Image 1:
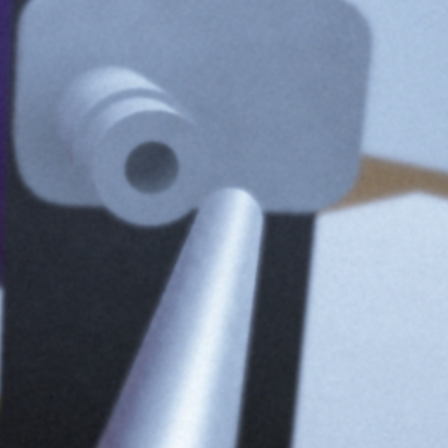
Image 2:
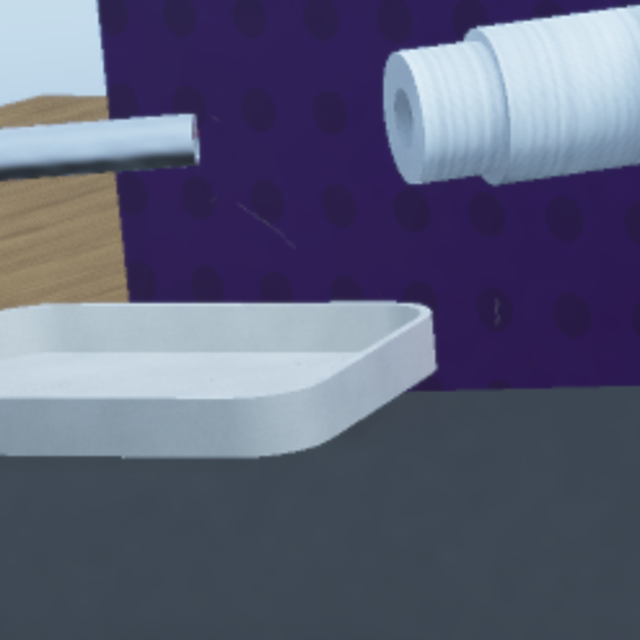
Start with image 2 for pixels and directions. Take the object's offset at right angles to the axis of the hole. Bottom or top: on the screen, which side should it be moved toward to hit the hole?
bottom
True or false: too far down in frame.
False
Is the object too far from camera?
No
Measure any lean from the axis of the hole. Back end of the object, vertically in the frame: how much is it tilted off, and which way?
3°, up
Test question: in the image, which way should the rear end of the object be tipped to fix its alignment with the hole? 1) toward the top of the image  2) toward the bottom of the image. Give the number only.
2
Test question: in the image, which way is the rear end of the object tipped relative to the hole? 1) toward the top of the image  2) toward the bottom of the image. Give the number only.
1
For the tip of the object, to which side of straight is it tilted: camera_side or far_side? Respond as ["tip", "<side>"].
["tip", "camera_side"]
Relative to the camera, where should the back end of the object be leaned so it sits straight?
Toward the camera
